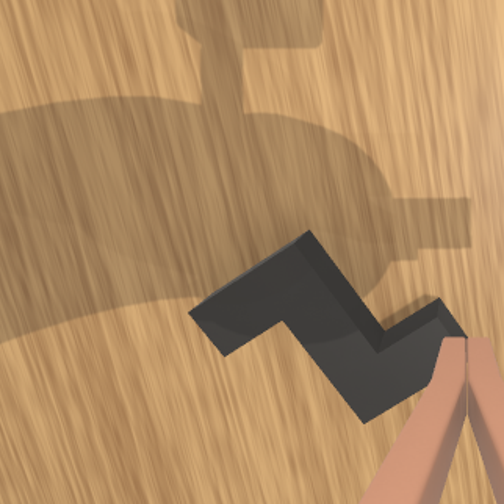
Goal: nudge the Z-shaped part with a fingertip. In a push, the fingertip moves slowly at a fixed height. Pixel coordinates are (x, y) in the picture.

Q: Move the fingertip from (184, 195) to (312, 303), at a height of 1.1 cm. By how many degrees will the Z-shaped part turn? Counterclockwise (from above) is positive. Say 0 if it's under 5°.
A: 0
